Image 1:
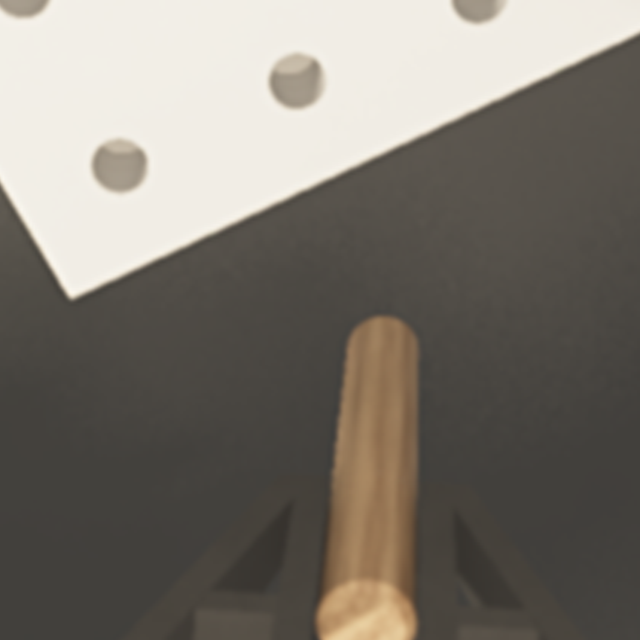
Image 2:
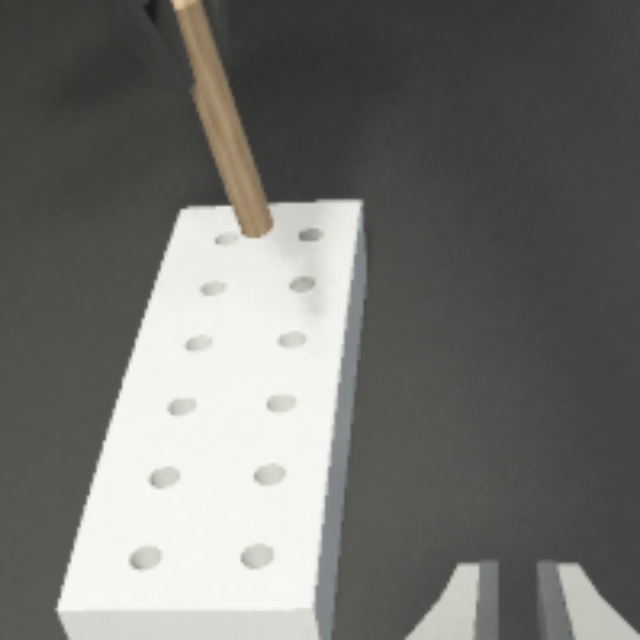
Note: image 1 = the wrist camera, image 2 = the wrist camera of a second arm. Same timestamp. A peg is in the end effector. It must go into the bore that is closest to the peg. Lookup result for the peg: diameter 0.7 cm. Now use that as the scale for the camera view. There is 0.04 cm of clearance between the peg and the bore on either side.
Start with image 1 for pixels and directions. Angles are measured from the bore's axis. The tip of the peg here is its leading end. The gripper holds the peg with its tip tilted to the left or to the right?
The tip is tilted to the right.

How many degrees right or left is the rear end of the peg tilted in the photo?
7° left.

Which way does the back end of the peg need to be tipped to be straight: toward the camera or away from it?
The back end needs to be tipped away from the camera.

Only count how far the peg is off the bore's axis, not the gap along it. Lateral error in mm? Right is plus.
1 mm

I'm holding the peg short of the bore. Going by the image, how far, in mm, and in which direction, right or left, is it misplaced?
1 mm, right

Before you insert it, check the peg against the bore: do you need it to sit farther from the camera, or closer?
Closer

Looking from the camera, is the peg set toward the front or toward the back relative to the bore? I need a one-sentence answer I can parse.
It is set toward the back.
